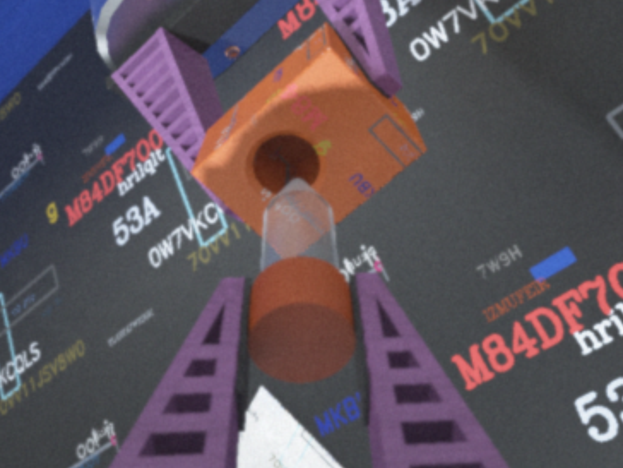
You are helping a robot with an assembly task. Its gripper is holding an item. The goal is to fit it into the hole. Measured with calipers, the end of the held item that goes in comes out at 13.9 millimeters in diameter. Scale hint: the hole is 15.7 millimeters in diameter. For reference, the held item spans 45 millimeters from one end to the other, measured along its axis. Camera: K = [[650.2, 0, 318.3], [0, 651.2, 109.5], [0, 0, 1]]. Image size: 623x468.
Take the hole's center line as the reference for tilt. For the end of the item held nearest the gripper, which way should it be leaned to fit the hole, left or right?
left
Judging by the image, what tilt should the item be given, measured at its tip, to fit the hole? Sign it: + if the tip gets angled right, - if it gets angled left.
2°
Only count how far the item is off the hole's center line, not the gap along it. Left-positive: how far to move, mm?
2.7 mm
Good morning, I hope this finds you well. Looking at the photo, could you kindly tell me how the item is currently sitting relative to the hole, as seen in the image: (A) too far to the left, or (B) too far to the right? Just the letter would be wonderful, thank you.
B
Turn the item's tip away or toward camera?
away
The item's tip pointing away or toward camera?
toward
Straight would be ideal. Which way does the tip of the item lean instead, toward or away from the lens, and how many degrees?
Toward the lens, 7°
